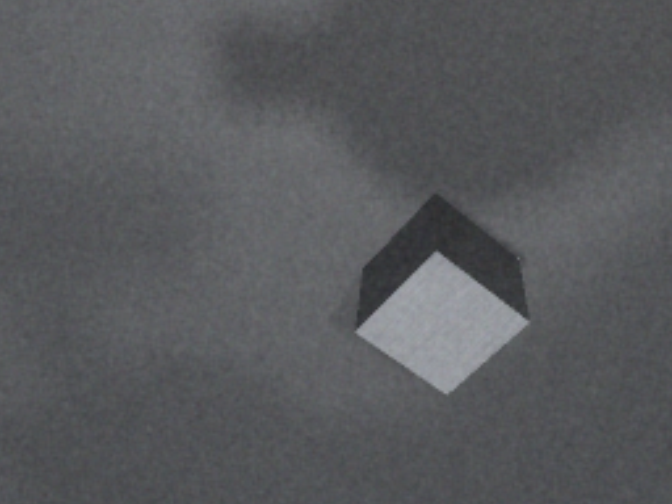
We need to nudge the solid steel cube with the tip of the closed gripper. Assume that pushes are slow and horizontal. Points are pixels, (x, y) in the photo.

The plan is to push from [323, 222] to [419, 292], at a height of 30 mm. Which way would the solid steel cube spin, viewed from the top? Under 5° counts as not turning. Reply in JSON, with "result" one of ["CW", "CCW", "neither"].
{"result": "neither"}
